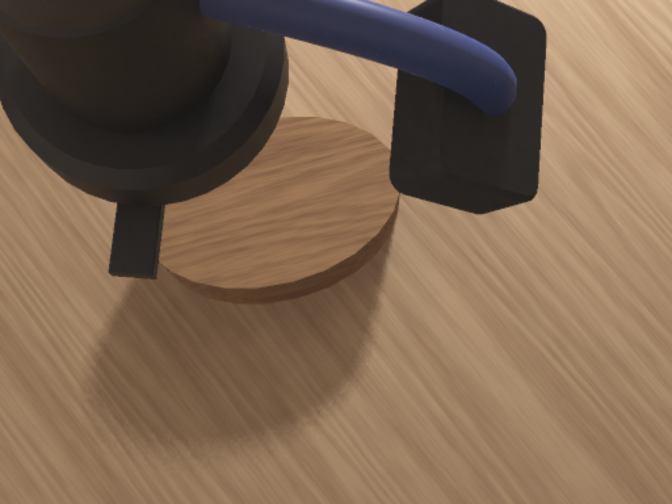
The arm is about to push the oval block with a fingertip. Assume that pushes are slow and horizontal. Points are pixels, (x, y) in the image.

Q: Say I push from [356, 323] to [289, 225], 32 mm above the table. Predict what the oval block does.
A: It slides along with almost no turn.

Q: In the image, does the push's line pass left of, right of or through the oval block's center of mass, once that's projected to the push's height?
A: Through it

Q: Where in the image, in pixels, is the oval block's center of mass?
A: [275, 212]
